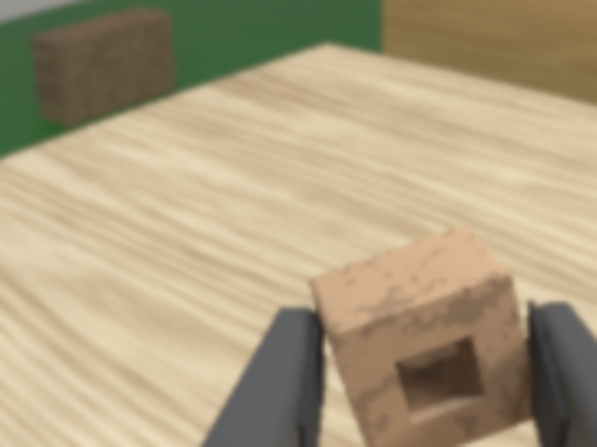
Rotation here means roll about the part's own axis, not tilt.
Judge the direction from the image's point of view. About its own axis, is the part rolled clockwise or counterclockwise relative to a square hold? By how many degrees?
counterclockwise, 13 degrees

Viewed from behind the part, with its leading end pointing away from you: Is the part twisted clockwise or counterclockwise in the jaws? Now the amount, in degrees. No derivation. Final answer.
counterclockwise, 13 degrees
